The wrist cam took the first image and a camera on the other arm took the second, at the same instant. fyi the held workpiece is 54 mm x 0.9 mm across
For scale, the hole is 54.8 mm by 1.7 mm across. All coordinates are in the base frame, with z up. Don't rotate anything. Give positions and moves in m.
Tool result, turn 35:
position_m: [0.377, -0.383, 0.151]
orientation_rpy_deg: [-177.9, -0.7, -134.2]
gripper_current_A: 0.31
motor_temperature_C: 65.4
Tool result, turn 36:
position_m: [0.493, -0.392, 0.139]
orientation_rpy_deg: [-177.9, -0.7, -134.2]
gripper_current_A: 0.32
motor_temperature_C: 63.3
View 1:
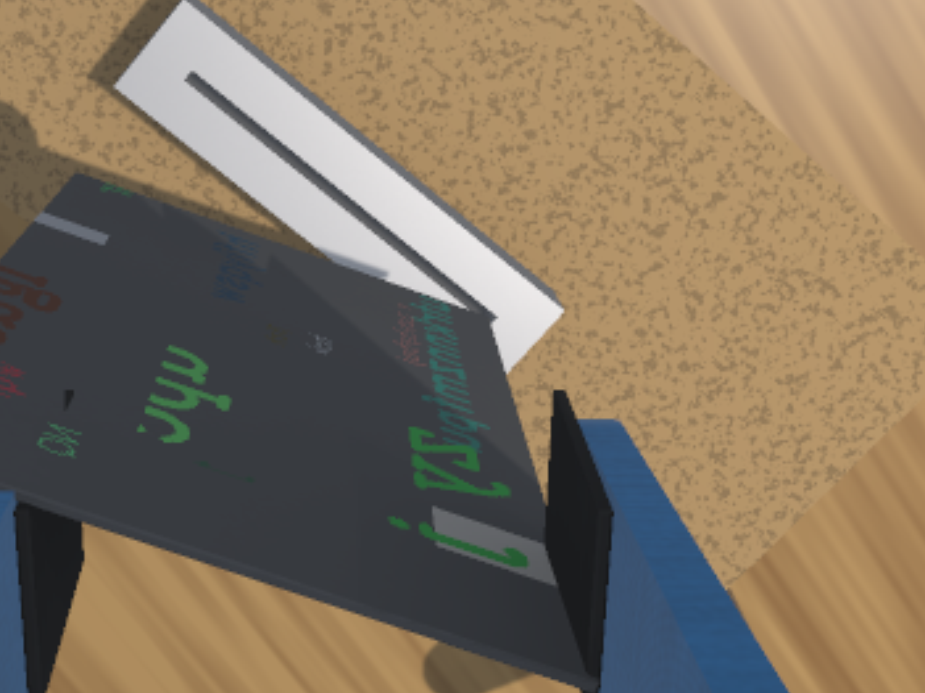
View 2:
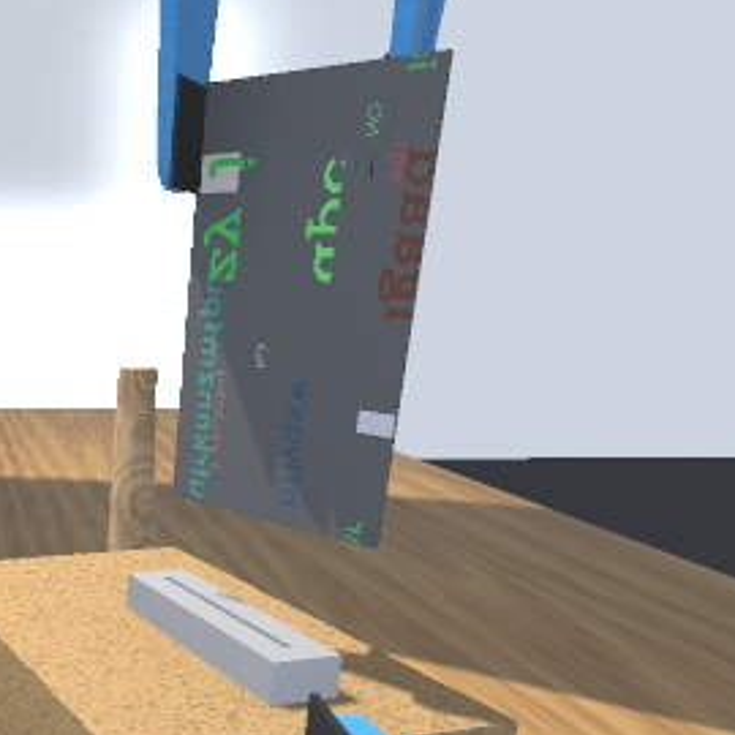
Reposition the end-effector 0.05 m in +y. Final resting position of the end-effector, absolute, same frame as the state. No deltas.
[0.493, -0.342, 0.139]
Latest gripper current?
0.32 A
